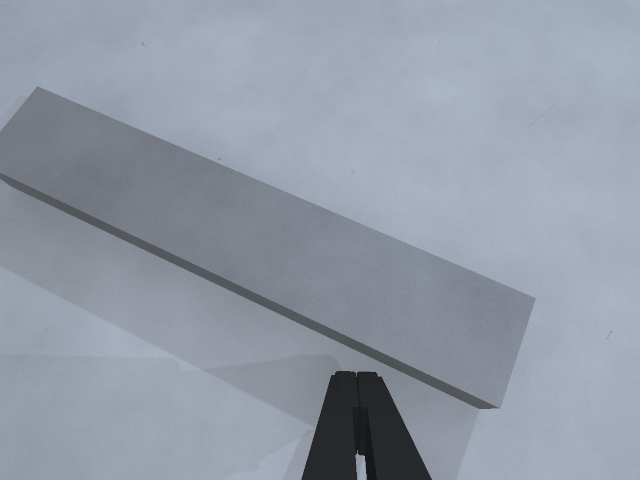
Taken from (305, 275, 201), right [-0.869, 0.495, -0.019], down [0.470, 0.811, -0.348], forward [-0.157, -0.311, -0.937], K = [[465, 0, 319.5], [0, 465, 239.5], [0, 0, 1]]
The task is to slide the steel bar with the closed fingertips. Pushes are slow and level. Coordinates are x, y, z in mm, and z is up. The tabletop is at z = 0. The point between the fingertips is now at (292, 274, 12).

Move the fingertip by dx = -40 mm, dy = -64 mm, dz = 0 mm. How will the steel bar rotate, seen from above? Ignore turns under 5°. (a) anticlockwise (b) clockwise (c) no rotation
a

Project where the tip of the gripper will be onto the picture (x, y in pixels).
(358, 213)

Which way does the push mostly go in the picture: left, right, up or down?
up

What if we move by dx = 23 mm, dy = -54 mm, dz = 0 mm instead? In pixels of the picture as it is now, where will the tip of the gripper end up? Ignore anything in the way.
(239, 303)
